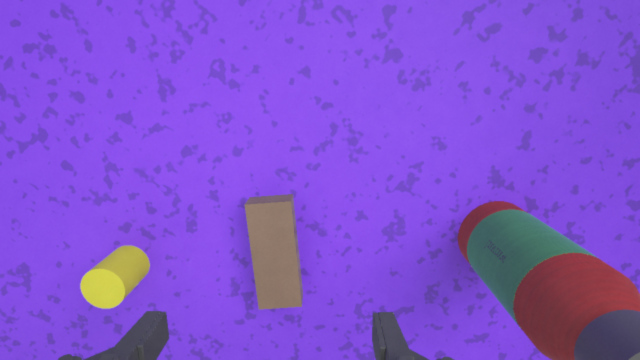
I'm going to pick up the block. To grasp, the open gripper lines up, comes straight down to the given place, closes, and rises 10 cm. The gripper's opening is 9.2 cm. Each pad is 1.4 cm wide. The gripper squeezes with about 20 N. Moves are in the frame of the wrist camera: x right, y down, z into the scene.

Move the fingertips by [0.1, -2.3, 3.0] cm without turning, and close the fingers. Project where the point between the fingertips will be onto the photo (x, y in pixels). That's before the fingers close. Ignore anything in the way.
[278, 259]

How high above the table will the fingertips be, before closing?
1.7 cm

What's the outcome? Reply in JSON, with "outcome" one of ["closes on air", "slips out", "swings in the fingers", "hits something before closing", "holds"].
{"outcome": "closes on air"}
